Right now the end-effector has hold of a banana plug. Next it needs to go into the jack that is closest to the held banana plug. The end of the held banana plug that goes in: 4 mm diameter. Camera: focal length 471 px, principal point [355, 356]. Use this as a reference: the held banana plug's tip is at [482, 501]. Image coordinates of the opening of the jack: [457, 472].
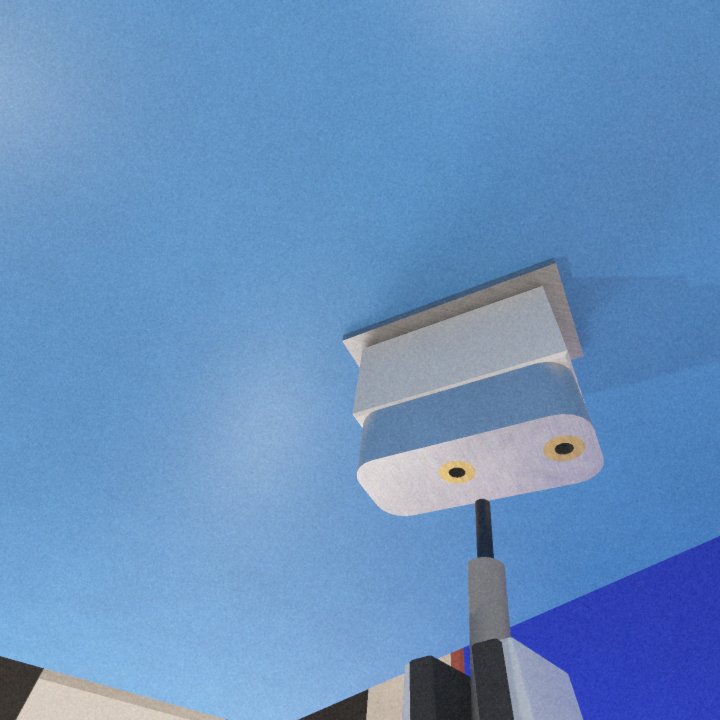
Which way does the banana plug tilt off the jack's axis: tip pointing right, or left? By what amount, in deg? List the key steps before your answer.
Tip at [482, 501]
30 mm back along its center line: [489, 619]
If it were straight, that would be at [496, 619]
The difference has a component of 7.0 px left
At about 4.7 px/mm, that's 7.0 / 4.7 = 1.5 mm
Its rear end leans asin(1.5 / 30) = 3° that way, so its tip points right
Final answer: Right, 3 degrees

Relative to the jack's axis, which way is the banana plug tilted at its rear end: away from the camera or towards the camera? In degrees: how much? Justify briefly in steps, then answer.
If it were straight, the banana plug would be seen about 56° from end-on
It's seen about 56° from end-on
Its rear end leans 56 - 56 = 0°
Final answer: 0 degrees

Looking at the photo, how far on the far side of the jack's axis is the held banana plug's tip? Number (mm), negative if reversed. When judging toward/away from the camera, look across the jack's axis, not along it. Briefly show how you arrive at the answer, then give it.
Tip at [482, 501], jack at [457, 472]
Gap along the axis ≈ 10.0 mm
Pushed straight in, it lands at [478, 471]
Its miss has a component of 0.5 px towards the camera
Scale that way ≈ 2.2 px/mm
Offset = 0.5 / 2.2 = 0.2 mm
Final answer: -0.2
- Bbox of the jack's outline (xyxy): [448, 467, 465, 477]
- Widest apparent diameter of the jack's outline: 17 px
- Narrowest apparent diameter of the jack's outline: 10 px
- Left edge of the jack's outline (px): [448, 472]
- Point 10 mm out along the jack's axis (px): [459, 502]
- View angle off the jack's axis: 52 degrees
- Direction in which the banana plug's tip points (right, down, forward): [0.15, -0.63, 0.76]
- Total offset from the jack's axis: 6.1 mm
